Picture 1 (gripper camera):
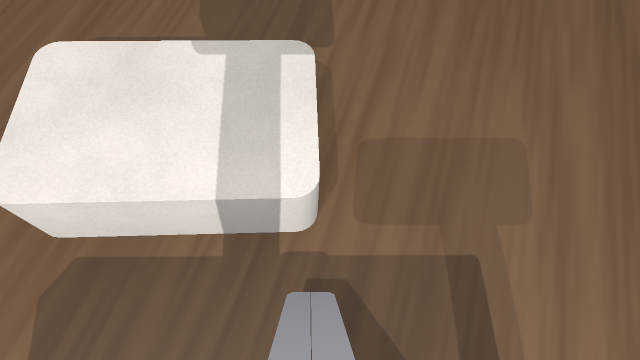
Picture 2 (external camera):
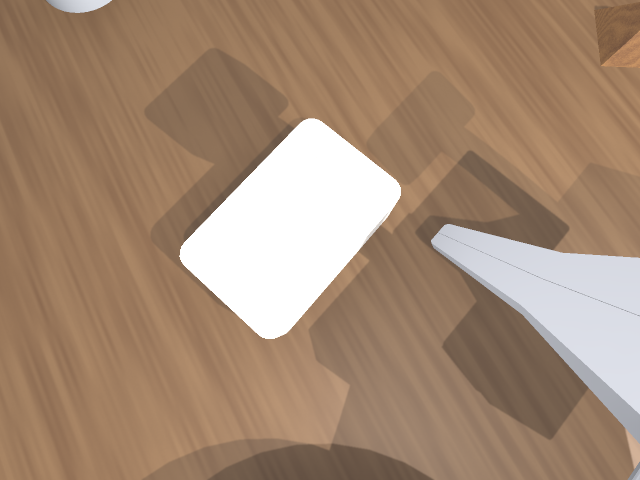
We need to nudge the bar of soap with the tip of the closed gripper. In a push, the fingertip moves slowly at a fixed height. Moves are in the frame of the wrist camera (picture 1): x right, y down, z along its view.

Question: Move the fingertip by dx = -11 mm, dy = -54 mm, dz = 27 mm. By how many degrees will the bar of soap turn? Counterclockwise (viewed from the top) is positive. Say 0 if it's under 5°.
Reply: 29
